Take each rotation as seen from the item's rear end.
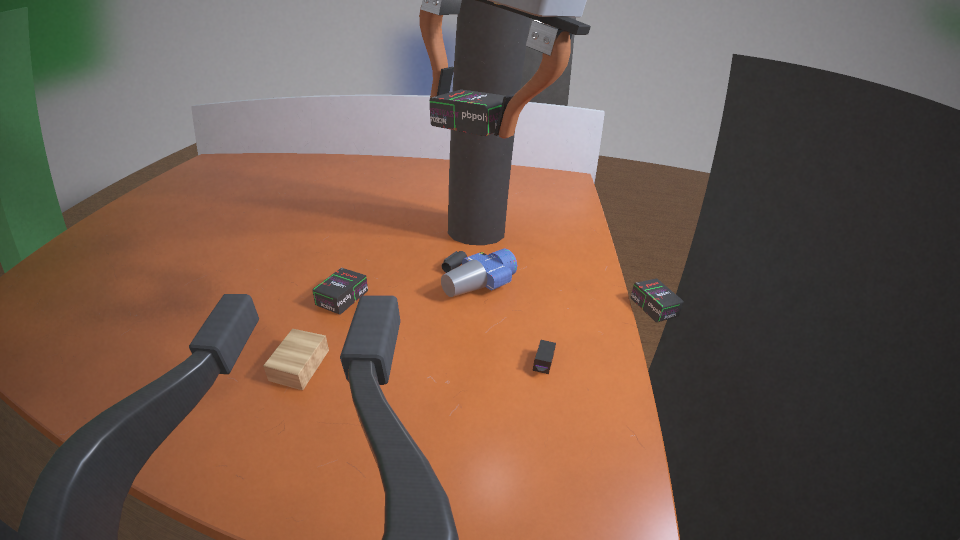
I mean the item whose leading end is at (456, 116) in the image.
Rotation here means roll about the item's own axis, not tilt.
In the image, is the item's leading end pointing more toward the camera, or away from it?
toward
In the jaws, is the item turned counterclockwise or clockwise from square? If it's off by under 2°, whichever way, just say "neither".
clockwise
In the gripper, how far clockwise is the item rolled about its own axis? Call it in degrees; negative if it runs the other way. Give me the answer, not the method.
15.2
